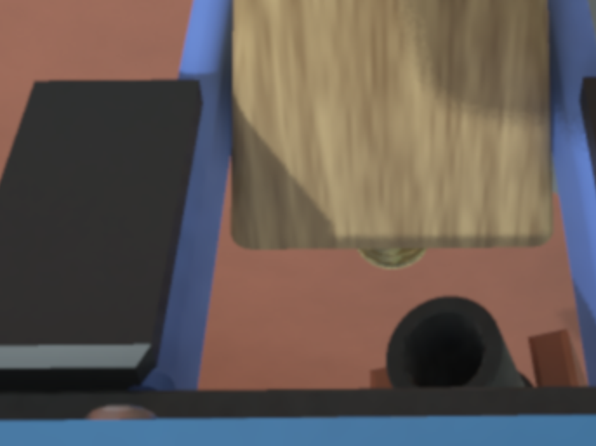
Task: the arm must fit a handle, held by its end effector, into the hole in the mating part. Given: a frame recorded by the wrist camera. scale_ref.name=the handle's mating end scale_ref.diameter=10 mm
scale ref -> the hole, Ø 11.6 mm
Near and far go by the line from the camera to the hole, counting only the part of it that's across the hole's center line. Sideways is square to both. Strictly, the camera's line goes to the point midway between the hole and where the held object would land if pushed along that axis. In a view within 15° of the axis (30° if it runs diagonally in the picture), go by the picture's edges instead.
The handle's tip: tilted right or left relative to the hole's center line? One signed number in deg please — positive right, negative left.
-15
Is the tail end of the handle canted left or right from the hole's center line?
Right
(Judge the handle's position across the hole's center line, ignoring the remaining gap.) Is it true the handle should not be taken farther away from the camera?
Yes
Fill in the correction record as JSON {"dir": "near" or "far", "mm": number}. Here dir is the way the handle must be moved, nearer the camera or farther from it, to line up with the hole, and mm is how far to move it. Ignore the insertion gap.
{"dir": "near", "mm": 1.4}
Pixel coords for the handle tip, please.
(392, 235)
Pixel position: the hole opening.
(442, 350)
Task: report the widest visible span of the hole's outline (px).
86 px
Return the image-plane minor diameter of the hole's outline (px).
76 px
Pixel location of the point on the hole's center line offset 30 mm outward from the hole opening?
(380, 229)
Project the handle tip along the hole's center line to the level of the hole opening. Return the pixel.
(444, 338)
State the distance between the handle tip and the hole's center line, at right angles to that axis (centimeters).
0.17 cm
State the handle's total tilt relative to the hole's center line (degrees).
16°
